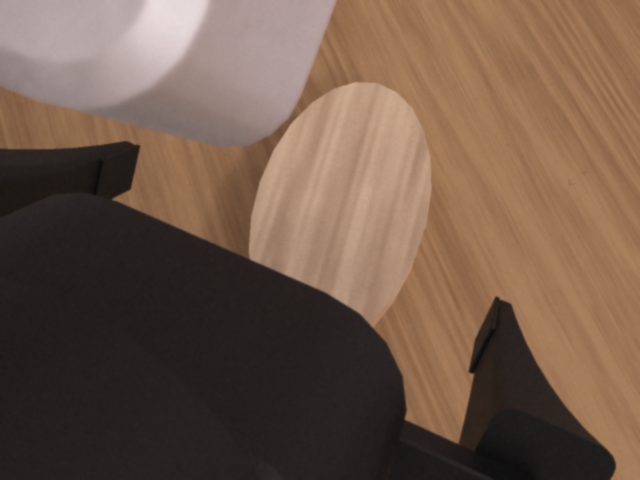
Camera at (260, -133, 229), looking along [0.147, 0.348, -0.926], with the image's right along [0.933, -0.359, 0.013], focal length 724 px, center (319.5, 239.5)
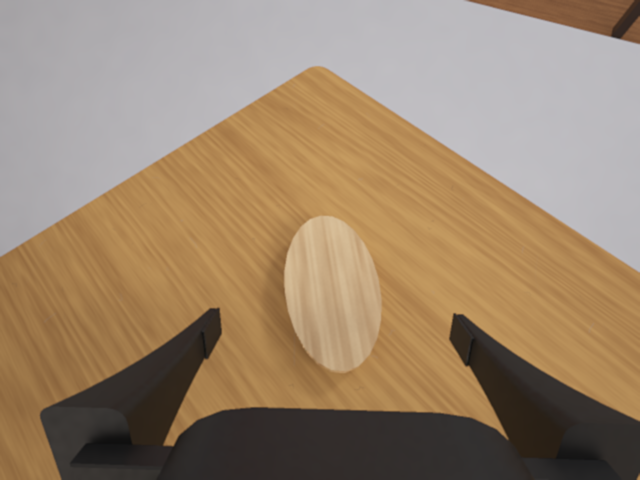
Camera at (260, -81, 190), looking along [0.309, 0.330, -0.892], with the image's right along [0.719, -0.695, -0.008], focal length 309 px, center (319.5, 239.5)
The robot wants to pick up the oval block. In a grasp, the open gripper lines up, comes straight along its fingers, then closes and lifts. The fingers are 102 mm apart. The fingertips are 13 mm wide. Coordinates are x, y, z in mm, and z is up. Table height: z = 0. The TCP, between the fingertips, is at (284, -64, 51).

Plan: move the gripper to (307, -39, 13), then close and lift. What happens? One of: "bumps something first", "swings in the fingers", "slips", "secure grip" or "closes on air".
secure grip
